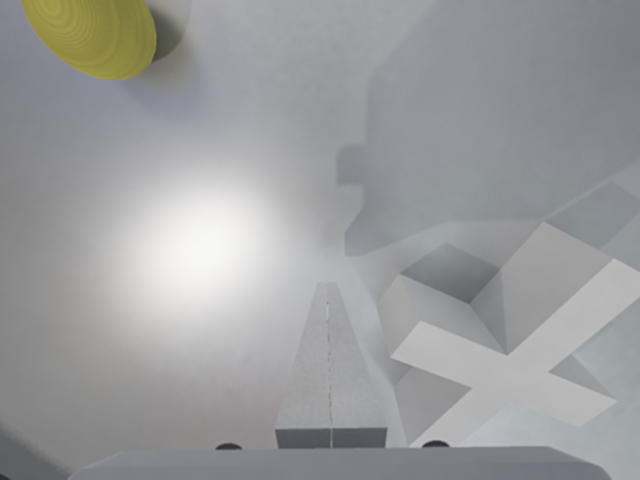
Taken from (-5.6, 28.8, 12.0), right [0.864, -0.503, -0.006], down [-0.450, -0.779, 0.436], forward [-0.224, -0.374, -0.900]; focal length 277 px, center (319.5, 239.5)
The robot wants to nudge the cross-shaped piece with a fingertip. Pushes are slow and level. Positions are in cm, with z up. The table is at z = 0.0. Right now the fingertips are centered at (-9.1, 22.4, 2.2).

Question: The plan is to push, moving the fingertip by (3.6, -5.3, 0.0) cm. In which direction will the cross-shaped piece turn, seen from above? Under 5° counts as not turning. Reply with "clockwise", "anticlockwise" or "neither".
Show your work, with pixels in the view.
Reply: The push goes from (327, 293) to (448, 341).
In the view, it goes mostly right.
The center of mass is at (488, 350). Projected to the push's height, it's at (494, 358).
The push's line passes through the center of mass.
Pushing right, through the center of mass, slides it with almost no turn.
Answer: neither

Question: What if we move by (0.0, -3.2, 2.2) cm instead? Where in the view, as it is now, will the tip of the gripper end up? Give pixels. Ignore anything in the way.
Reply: (367, 383)

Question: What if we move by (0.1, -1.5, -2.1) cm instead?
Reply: (341, 288)

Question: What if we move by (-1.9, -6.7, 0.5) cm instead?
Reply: (359, 405)

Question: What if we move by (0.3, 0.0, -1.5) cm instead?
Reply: (331, 271)

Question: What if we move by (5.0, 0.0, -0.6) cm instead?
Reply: (432, 234)
